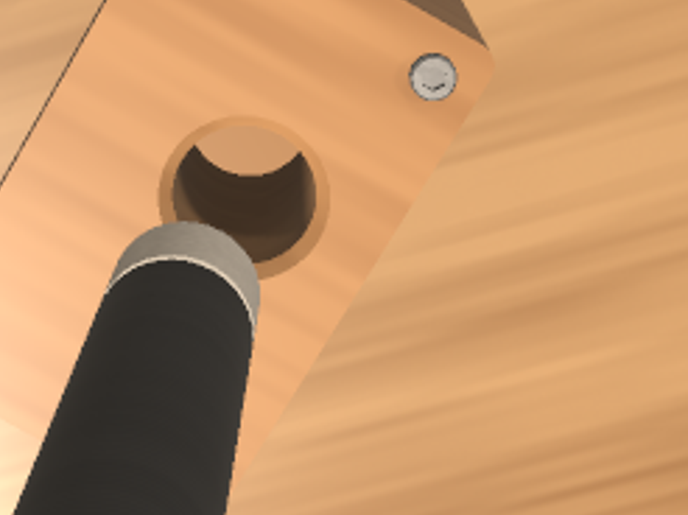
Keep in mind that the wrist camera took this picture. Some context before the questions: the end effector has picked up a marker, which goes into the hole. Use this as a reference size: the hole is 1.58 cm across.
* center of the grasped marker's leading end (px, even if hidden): (186, 289)
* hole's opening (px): (243, 199)
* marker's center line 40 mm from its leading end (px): (128, 494)
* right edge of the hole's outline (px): (316, 207)
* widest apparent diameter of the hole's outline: 145 px
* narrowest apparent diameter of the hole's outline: 139 px
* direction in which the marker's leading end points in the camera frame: [0.09, -0.21, 0.97]
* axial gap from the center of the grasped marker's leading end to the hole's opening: 41.6 mm
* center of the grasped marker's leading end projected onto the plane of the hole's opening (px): (205, 161)
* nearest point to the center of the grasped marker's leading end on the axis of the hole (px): (234, 337)
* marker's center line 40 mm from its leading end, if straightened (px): (155, 497)

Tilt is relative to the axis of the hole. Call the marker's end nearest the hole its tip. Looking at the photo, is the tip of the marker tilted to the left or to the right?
To the right.

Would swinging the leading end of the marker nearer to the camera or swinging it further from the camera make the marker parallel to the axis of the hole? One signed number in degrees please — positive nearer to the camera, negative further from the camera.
0

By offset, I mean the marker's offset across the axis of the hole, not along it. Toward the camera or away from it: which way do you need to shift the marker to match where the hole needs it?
Away
